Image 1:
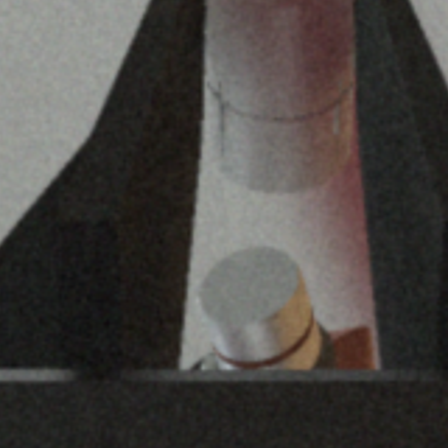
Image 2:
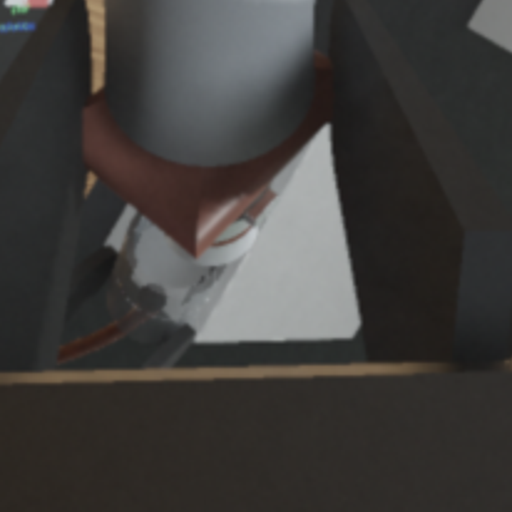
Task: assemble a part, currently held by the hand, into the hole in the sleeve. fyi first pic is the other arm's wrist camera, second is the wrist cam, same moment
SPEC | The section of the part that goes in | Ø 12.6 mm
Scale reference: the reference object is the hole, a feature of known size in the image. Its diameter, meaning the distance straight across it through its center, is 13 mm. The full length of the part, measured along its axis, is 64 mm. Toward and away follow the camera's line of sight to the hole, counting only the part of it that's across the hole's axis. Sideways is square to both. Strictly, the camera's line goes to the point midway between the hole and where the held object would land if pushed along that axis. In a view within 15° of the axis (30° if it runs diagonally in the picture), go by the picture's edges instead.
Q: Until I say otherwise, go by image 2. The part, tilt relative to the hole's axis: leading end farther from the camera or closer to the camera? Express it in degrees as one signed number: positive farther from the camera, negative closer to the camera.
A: -1
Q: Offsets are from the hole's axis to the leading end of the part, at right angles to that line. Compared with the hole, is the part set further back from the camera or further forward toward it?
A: Further forward
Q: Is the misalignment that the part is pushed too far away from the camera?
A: No
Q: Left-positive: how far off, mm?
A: -3 mm
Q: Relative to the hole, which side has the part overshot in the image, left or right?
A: Right
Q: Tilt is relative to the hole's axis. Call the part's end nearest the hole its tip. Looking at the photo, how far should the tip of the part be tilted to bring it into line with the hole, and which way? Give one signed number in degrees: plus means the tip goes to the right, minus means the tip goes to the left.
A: -13°
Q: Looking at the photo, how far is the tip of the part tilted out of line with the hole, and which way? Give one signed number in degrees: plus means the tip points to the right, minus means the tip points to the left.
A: 13°
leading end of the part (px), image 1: [248, 284]
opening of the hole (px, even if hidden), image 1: [279, 144]
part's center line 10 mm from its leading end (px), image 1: [268, 345]
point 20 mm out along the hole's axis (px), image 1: [279, 273]
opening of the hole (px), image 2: [178, 244]
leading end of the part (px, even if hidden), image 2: [210, 222]
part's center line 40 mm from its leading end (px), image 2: [209, 23]
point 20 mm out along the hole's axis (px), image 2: [204, 187]
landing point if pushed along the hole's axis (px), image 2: [184, 273]
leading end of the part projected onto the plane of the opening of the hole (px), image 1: [246, 159]
